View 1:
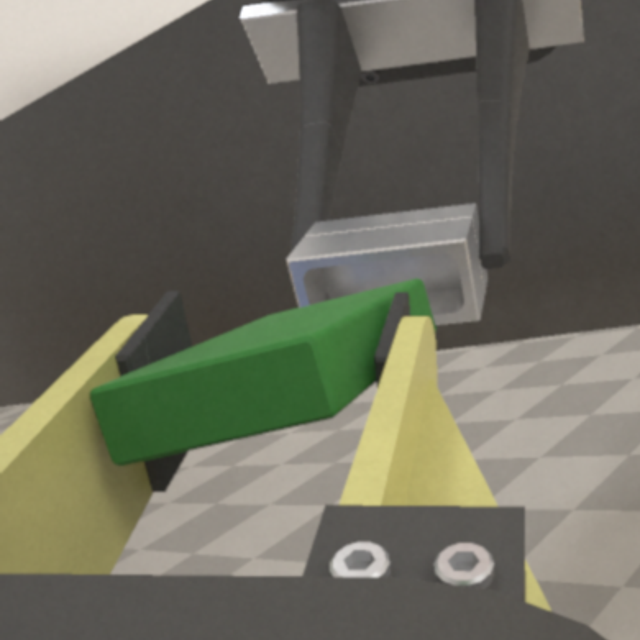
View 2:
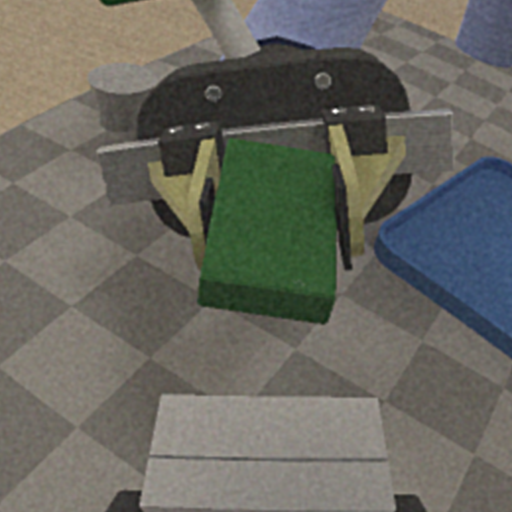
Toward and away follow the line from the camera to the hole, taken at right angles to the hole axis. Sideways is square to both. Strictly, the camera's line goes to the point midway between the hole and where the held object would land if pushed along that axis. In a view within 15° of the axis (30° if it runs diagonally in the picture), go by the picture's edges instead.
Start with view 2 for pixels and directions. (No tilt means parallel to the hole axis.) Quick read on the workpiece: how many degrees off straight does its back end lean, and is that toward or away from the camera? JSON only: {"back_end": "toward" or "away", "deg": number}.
{"back_end": "toward", "deg": 15}

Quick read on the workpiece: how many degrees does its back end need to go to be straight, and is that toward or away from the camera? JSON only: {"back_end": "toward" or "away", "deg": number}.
{"back_end": "away", "deg": 15}

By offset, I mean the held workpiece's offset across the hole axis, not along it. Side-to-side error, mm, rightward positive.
-1.1 mm

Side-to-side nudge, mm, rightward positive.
1.1 mm

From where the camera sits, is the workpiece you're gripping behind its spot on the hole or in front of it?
In front

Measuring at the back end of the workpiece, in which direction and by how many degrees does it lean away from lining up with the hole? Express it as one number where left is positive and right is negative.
-3°
